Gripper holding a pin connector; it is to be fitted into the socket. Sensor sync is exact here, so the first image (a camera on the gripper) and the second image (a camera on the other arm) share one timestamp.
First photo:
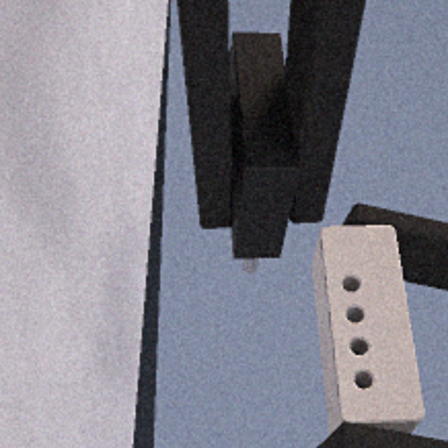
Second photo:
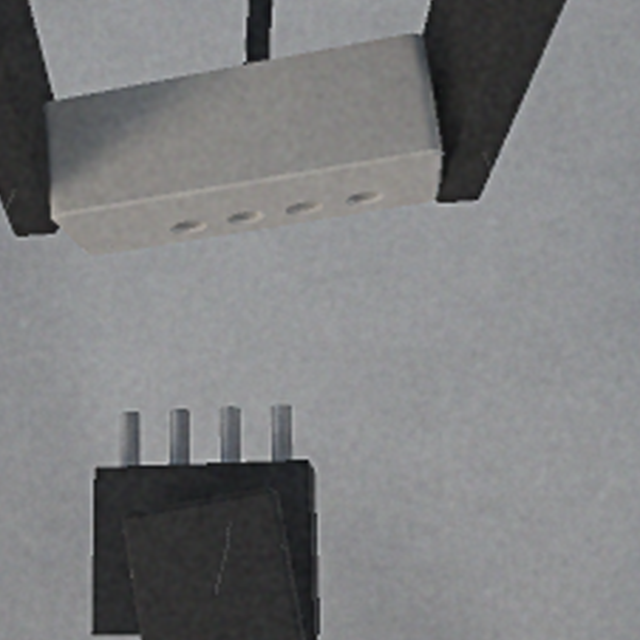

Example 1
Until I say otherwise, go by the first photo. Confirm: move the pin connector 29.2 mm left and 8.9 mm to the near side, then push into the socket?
No. That move goes the wrong way. Swing the pin connector's tail end 6° to the near side, pivoting on its leading end. Move the pin connector 29.2 mm right and 8.9 mm to the near side. Then push it straight in.
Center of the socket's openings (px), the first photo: [357, 330]
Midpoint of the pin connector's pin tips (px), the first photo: [245, 220]
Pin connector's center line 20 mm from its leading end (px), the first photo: [255, 154]
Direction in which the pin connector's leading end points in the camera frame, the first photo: [-0.08, 0.50, 0.86]
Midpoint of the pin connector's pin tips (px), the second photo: [204, 409]
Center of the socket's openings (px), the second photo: [275, 213]
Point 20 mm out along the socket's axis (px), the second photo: [293, 356]
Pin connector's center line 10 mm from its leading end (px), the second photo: [205, 473]
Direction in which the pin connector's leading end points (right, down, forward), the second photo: [0.00, -0.97, 0.25]
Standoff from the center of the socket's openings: 21.3 mm
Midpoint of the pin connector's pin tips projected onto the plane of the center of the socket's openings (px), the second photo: [190, 280]
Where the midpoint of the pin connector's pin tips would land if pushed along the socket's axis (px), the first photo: [241, 269]
